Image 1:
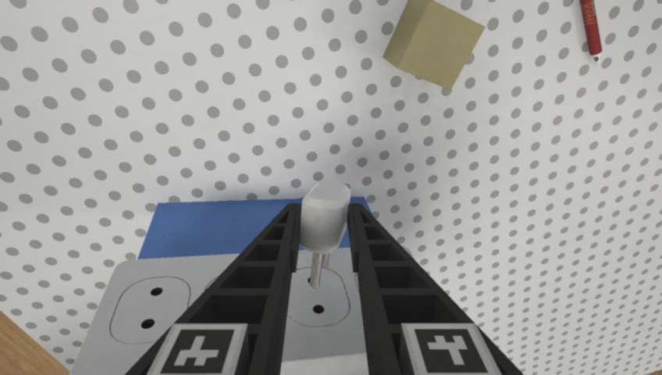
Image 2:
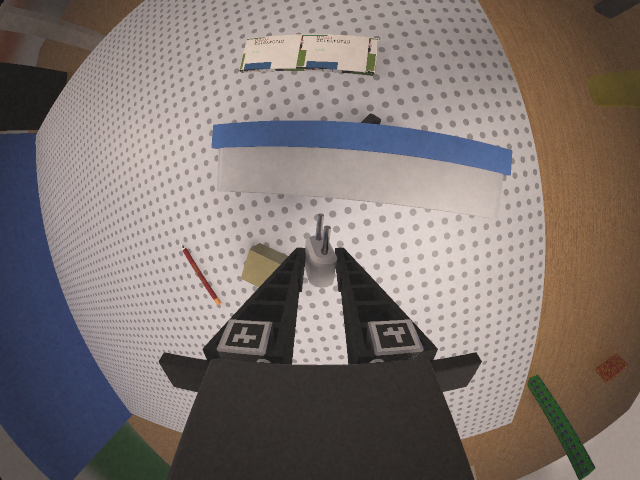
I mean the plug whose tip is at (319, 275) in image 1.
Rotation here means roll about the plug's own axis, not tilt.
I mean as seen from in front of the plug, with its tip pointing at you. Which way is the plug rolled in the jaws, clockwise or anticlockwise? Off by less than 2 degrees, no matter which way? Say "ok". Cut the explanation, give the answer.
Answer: Anticlockwise
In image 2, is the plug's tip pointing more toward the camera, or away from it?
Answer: Toward
